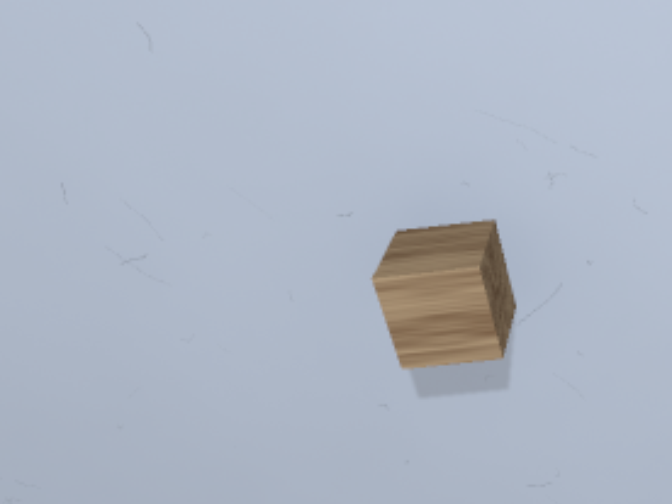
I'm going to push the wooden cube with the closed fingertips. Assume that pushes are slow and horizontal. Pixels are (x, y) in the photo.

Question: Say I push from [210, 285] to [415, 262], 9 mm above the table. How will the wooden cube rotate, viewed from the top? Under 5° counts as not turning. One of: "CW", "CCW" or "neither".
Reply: CW
